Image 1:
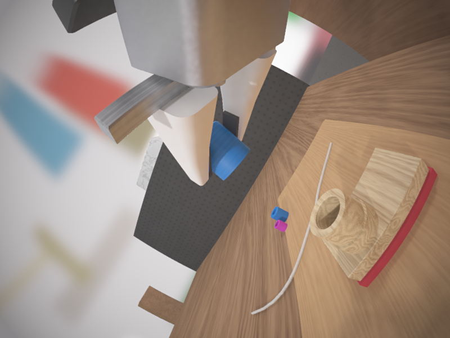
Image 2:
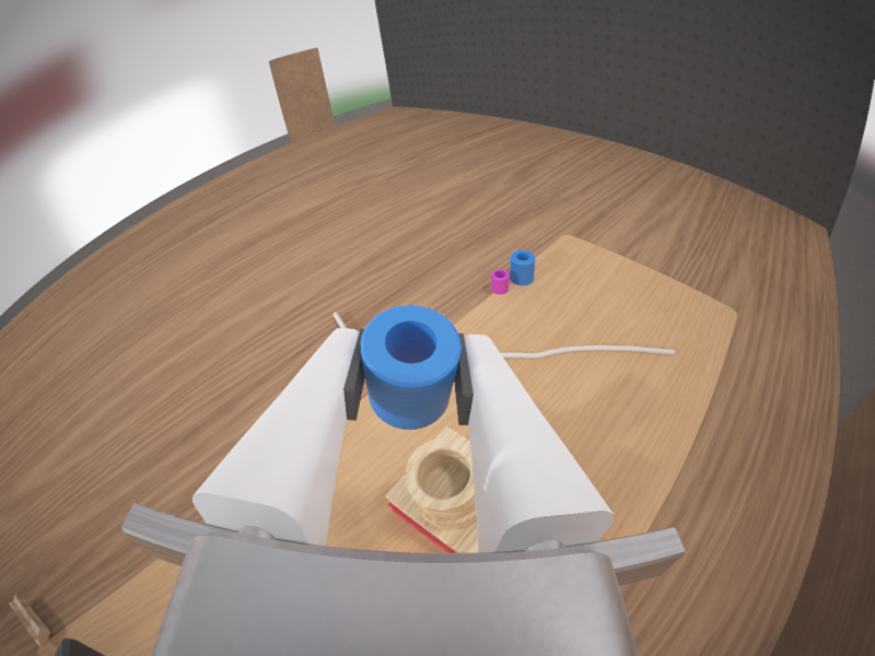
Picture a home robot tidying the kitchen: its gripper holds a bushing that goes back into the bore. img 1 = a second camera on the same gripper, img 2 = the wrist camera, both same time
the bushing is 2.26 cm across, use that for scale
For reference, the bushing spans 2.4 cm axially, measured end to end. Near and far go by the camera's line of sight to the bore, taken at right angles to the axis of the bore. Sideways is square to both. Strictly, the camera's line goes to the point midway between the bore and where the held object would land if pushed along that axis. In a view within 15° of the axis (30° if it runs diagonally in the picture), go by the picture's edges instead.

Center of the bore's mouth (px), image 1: (326, 212)
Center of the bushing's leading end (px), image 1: (236, 164)
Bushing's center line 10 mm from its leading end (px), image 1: (222, 152)
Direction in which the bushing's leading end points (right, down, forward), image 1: [0.76, 0.65, 0.01]
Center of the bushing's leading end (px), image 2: (409, 392)
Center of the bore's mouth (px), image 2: (443, 472)
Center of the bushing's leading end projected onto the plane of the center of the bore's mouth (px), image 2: (443, 472)
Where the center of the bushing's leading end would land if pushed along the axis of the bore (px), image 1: (326, 211)
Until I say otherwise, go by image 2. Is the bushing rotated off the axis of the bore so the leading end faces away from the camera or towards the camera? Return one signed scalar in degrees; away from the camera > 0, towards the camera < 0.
+8.6
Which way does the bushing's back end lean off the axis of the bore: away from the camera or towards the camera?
Towards
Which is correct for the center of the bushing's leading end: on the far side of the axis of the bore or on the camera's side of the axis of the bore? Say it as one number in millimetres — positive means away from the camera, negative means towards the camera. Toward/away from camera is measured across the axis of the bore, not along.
0
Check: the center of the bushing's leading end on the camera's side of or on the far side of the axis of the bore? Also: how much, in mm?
0 mm
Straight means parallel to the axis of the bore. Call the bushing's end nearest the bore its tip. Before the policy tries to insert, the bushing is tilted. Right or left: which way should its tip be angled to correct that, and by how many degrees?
Right, 11.0 degrees
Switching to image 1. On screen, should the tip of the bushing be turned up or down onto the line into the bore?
up
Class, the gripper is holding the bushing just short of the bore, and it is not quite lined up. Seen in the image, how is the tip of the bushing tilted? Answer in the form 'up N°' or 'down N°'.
down 13.6°
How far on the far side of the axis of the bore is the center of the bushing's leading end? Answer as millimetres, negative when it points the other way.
0
